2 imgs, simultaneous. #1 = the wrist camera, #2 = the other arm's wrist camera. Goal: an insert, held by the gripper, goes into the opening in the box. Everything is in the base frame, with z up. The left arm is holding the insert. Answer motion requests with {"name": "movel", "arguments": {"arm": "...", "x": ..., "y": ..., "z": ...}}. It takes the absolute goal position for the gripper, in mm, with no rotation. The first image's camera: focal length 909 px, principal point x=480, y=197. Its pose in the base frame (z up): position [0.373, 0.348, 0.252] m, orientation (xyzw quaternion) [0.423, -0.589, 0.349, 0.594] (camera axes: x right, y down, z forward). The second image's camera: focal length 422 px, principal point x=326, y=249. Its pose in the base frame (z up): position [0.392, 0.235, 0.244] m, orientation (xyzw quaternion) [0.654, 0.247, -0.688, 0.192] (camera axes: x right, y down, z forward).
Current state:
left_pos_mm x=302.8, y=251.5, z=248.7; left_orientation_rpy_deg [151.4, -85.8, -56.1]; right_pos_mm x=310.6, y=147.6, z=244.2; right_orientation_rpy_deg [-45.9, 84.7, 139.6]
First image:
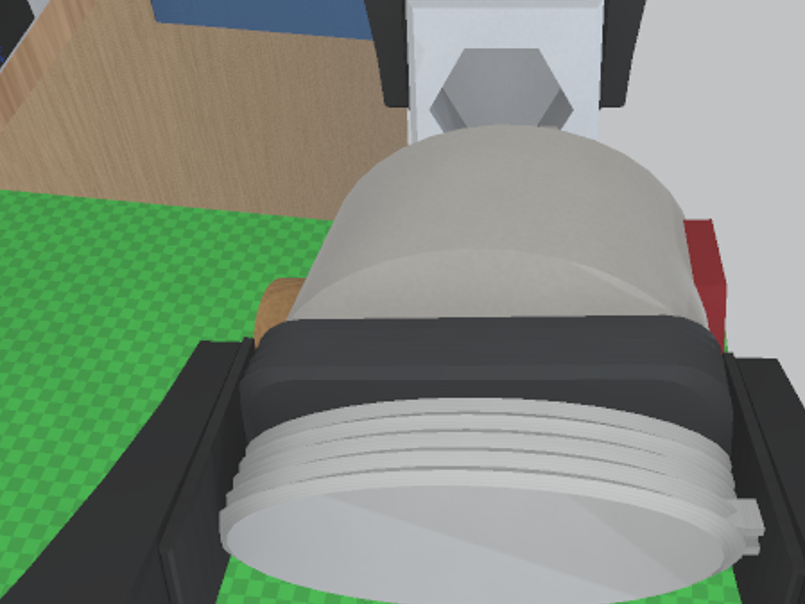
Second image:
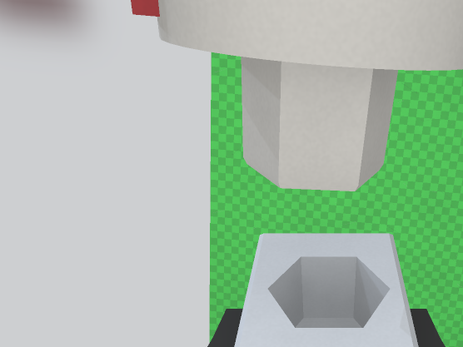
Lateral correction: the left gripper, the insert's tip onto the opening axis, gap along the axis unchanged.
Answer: {"name": "movel", "arguments": {"arm": "left", "x": 307.8, "y": 251.7, "z": 245.1}}
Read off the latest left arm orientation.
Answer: [151.4, -85.8, -56.1]
